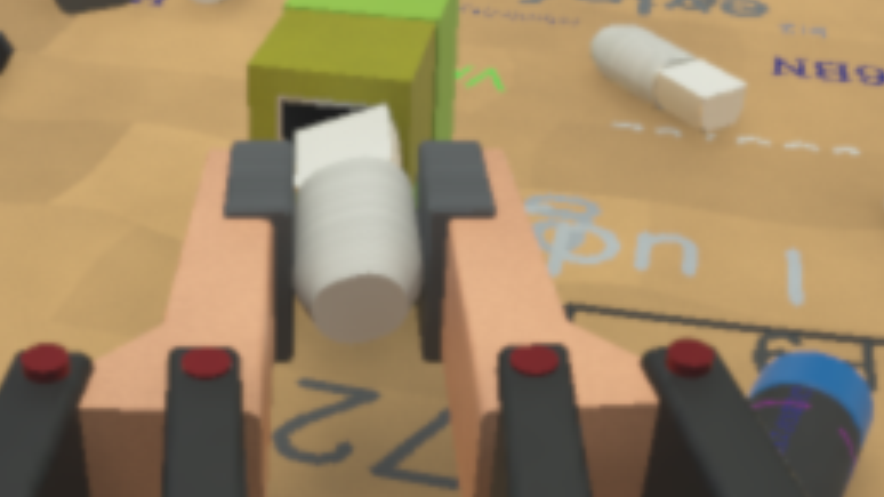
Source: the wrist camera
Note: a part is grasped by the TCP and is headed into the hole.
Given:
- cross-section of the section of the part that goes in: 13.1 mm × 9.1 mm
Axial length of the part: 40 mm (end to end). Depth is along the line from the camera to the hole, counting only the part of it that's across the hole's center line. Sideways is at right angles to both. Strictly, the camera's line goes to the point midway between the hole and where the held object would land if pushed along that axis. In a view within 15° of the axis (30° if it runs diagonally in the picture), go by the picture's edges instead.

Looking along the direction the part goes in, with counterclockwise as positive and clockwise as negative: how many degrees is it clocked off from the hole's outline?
19°
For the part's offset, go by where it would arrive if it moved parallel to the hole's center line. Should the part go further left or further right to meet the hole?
left
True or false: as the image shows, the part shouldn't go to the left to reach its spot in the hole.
False
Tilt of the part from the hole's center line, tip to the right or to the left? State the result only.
left
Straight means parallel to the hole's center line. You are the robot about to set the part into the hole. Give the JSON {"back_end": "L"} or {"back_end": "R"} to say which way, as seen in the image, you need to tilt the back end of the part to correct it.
{"back_end": "L"}
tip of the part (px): (351, 144)
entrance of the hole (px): (327, 135)
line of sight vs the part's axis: 28°
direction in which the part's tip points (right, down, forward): [0.00, -0.35, 0.94]
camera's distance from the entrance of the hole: 18.9 cm
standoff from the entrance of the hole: 2 mm
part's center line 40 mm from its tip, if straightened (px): (277, 301)
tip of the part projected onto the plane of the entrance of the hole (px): (353, 139)
